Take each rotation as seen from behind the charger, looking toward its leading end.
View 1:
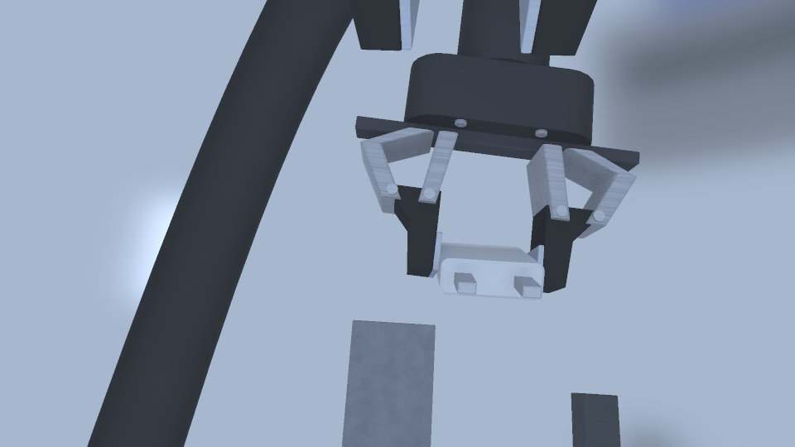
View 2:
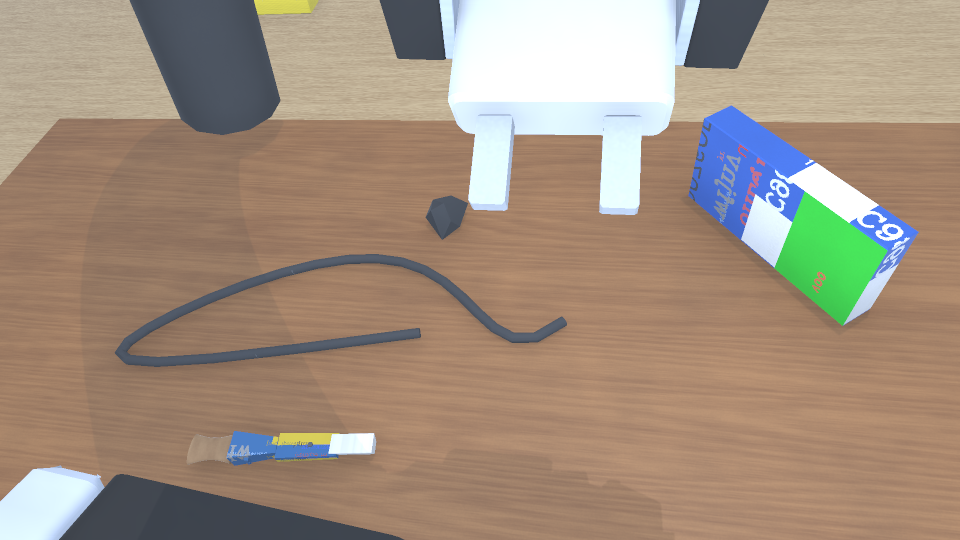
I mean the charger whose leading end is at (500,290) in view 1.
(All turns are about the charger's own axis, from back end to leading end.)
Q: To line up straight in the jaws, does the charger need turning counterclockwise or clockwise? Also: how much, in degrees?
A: Counterclockwise, 4°
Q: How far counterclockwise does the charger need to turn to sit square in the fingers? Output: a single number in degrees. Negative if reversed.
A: 4
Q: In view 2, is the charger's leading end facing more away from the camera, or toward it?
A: Toward
